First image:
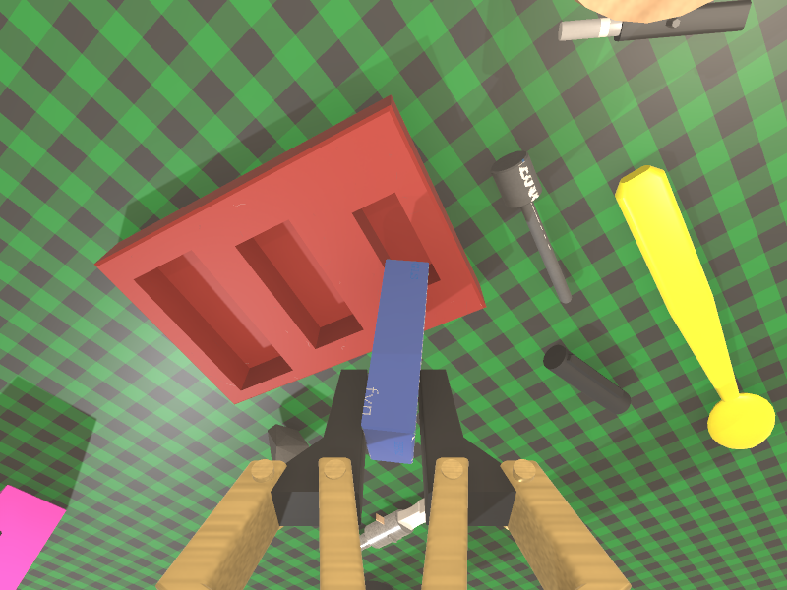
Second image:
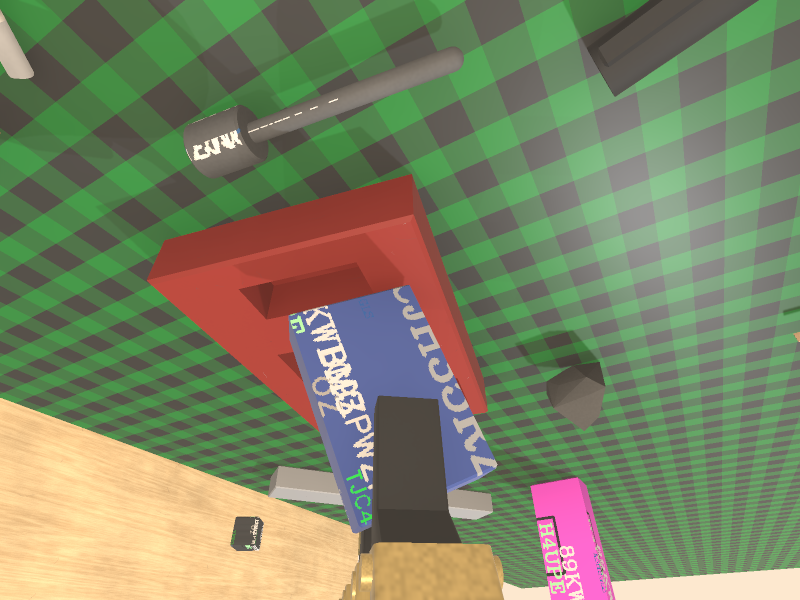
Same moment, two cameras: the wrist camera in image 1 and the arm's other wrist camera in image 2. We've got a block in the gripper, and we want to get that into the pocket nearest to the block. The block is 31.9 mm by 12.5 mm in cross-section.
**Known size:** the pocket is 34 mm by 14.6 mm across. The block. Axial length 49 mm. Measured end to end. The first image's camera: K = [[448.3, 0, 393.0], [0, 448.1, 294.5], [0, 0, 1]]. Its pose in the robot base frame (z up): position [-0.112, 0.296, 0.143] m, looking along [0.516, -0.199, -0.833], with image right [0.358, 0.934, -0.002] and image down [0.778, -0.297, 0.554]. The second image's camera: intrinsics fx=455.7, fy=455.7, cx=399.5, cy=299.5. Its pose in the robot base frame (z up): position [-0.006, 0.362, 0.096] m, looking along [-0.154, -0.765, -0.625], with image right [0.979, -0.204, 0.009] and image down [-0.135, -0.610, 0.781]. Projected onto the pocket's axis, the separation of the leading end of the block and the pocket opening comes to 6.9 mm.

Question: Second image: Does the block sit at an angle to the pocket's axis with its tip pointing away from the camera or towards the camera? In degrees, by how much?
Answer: Towards, 6°

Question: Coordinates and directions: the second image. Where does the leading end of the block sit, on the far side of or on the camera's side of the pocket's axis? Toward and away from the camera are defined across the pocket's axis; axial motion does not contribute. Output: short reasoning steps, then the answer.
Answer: The second image: tip at (349, 310), pocket at (308, 293)
The first image: tip at (407, 290), pocket at (398, 248)
Let g be the gap along the axis, d the offset away from the second image's camera, and s the offset to the right in the second image
s ≈ 11.3 mm
In the second image it looks 2.9 mm out along the axis: 0.78 g + 0.62 d - 0.04 s = 2.9
In the first image it looks 2.7 mm across the axis (right is positive): -1.0 d - 0.05 s = 2.7
Solving: g = 6.9 mm, d = -3.3 mm
Answer: Camera's side

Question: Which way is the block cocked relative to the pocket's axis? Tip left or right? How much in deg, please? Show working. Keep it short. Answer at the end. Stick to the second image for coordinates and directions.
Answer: Tip at (349, 310)
20 mm back along its center line: (376, 378)
If it were straight, that would be at (343, 378)
The difference has a component of 33.7 px right
At about 4.2 px/mm, that's 33.7 / 4.2 = 8.0 mm
Its tail end leans asin(8.0 / 20) = 24° that way, so its tip points left
Answer: Left, 24°

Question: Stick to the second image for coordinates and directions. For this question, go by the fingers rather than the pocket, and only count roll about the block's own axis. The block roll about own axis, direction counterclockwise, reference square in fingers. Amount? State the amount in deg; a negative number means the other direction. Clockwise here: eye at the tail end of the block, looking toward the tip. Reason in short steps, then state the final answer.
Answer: Across its tip, its midline runs from (290, 325) to (402, 296)
Square in the fingers, that would run from (290, 325) to (402, 297)
So it's rolled about 1° counterclockwise
Answer: 1

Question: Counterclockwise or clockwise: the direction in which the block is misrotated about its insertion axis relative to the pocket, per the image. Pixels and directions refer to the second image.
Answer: clockwise
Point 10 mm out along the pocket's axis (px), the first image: (398, 263)
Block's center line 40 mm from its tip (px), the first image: (393, 412)
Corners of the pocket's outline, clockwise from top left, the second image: (238, 289), (356, 262), (375, 296), (266, 319)
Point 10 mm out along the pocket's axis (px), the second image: (303, 322)
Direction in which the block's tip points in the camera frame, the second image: [-0.38, -0.82, 0.43]
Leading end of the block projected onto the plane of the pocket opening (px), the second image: (350, 290)
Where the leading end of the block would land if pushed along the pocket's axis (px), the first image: (406, 278)
